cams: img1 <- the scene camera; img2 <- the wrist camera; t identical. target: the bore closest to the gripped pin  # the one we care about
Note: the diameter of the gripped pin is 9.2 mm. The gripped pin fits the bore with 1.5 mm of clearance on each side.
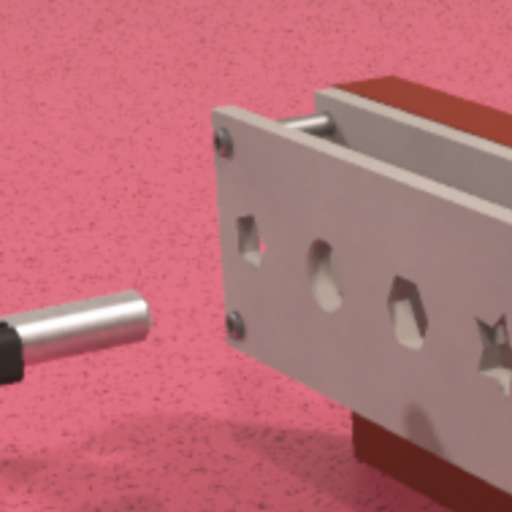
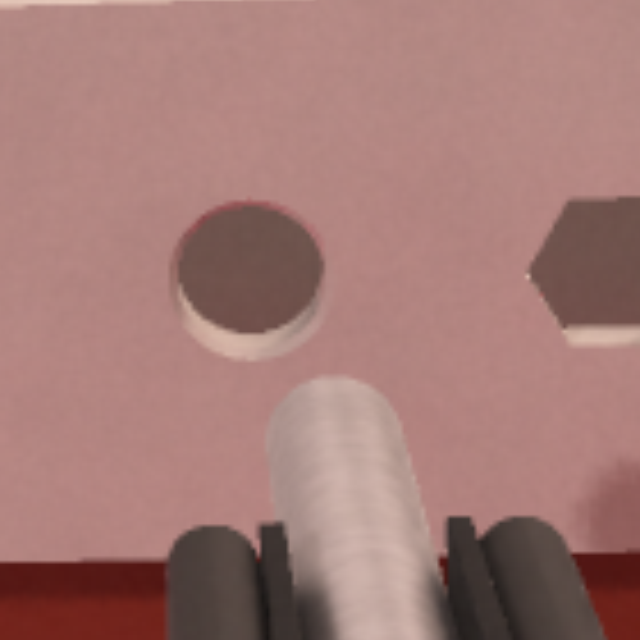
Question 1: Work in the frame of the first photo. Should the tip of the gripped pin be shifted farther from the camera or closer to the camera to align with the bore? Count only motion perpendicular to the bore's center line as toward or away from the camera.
farther
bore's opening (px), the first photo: (325, 275)
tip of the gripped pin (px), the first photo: (143, 314)
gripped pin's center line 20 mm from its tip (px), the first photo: (37, 336)
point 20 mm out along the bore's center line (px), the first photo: (227, 296)
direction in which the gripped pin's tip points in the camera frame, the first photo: [0.85, -0.20, 0.49]
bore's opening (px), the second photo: (251, 280)
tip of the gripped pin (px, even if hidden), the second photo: (332, 435)
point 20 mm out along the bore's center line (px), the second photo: (263, 361)
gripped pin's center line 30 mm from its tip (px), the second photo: (372, 629)
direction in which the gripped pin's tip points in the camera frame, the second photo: [0.06, -0.14, 0.99]
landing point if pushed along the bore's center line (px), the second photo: (298, 266)
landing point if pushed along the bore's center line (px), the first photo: (335, 274)
